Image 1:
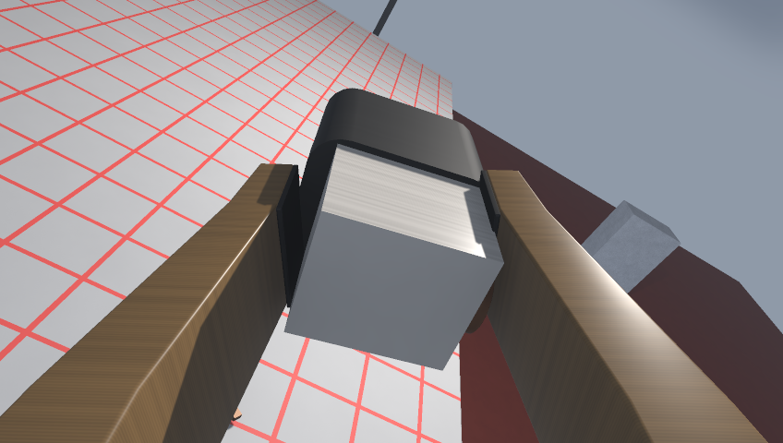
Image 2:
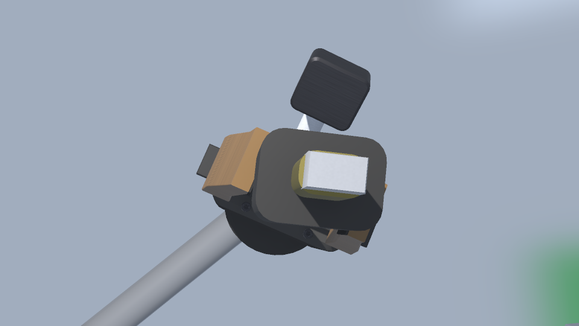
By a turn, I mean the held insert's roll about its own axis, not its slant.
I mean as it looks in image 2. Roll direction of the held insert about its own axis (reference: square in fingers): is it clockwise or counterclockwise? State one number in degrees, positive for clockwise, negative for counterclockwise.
-17
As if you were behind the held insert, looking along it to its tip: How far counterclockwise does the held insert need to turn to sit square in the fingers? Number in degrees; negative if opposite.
17
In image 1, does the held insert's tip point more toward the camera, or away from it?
away
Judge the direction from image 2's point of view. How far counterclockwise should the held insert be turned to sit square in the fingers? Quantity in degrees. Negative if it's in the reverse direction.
-17
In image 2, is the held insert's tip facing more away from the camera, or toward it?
toward
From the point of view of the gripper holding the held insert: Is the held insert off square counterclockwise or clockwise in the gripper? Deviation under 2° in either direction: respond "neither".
clockwise
